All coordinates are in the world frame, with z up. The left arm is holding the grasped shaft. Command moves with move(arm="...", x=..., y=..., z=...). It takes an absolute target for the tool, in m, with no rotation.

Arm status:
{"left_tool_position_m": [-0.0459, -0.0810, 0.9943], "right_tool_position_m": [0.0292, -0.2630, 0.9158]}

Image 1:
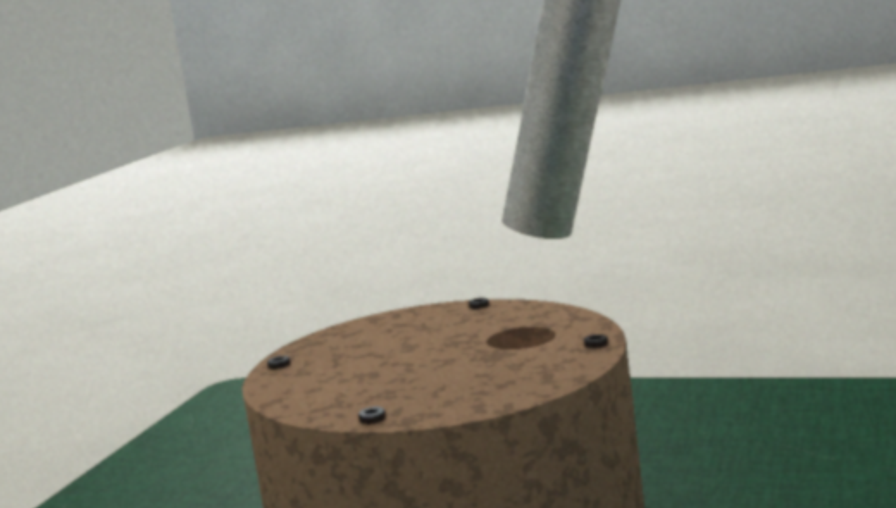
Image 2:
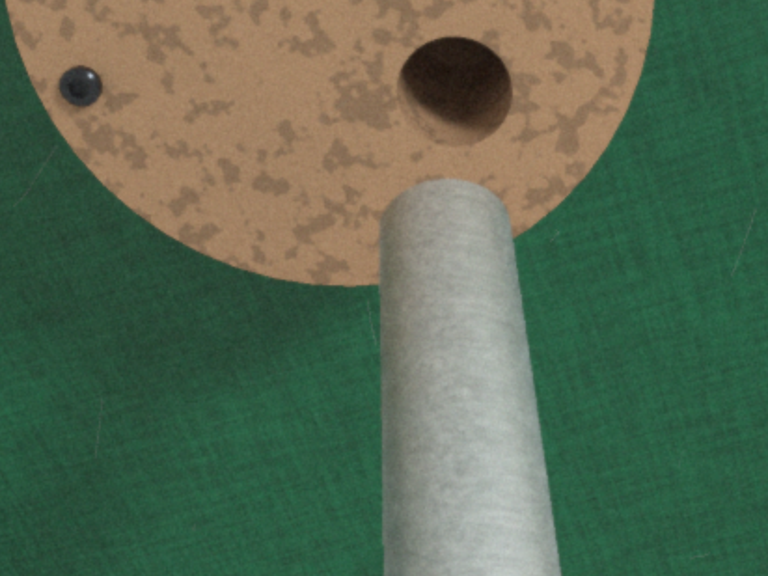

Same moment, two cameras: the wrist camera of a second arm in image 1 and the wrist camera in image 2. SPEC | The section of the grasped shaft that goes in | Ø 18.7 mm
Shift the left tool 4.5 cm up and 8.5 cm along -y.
move(arm="left", x=-0.0459, y=-0.1660, z=1.0393)
